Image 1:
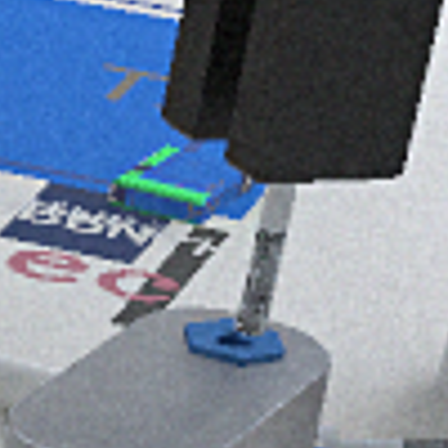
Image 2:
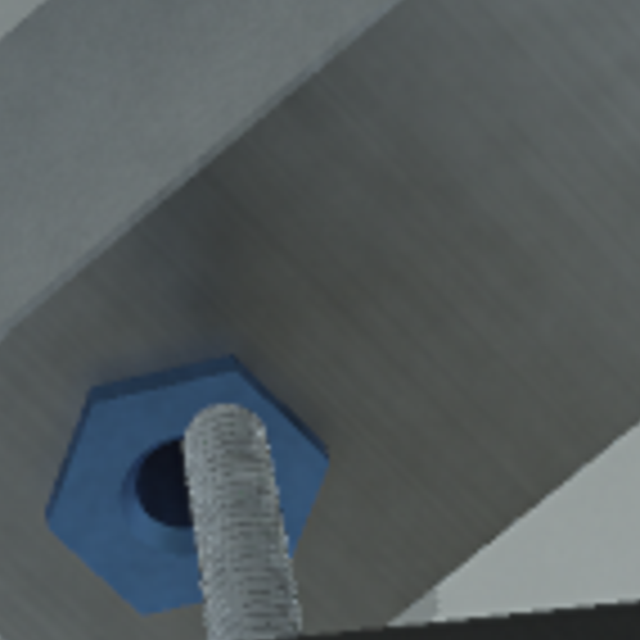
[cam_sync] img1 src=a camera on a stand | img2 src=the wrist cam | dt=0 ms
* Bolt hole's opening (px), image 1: (234, 338)
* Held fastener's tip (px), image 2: (224, 439)
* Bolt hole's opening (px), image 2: (188, 495)
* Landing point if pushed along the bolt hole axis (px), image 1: (245, 354)
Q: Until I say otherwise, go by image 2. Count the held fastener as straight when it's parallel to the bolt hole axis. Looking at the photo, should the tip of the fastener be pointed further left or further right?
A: It should be pointed further left.
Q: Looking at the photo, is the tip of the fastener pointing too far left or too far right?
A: It's pointing too far right.
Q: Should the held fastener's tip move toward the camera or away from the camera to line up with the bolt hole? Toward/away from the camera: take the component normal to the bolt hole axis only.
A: Away
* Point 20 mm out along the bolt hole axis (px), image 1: (262, 194)
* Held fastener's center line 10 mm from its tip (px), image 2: (250, 599)
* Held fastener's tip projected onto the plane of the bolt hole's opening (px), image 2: (215, 392)
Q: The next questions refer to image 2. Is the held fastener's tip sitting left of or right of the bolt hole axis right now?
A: Right
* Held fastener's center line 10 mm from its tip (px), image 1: (266, 258)
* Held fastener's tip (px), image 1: (250, 330)
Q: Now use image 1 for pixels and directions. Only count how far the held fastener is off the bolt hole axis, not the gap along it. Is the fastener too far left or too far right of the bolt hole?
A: right
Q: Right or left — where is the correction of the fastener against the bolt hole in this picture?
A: Left
